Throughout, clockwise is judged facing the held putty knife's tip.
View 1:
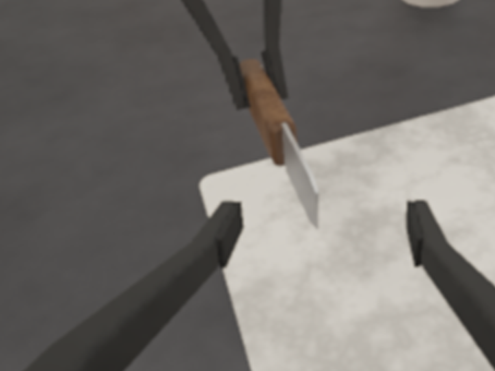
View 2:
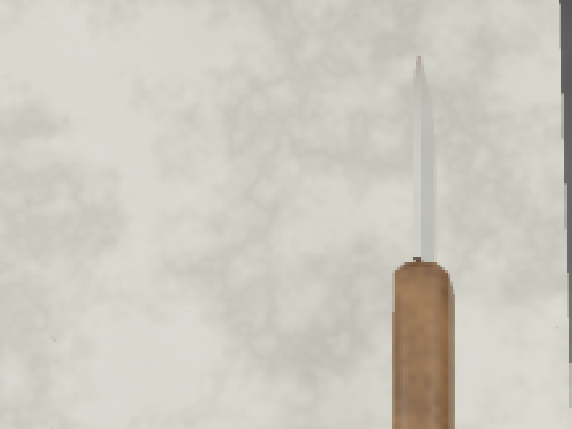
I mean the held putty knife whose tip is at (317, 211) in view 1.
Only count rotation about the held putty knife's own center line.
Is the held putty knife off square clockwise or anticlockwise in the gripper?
clockwise
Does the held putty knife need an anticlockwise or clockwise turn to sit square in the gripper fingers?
anticlockwise
